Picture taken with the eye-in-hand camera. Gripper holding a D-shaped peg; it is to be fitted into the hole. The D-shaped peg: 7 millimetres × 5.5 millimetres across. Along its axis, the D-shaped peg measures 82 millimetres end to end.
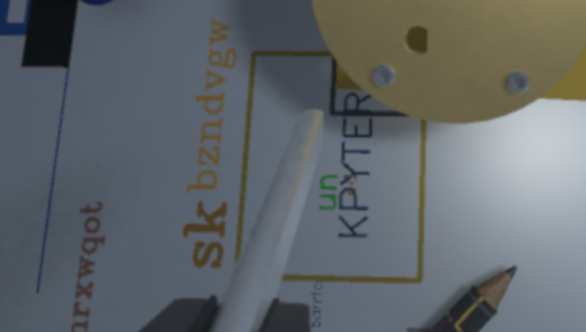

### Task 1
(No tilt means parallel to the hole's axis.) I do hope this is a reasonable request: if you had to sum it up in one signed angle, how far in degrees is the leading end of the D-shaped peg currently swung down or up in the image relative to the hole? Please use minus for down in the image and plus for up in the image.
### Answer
+4°
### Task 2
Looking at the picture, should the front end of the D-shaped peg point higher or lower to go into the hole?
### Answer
lower
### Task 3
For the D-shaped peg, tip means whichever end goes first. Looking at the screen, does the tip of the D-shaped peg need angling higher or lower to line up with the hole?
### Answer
Lower
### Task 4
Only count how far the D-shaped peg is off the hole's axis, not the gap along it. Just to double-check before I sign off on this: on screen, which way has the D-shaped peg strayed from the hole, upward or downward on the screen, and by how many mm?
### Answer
Downward, 2.2 mm
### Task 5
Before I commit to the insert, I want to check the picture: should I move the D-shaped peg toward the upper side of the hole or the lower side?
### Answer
Move it toward the upper side in the picture.
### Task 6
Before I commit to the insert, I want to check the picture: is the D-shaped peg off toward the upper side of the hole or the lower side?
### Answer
It's off toward the lower side in the picture.
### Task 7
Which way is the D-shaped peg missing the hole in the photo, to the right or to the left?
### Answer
It's missing it to the left.
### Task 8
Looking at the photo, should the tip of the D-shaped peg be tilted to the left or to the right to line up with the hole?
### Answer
To the right.
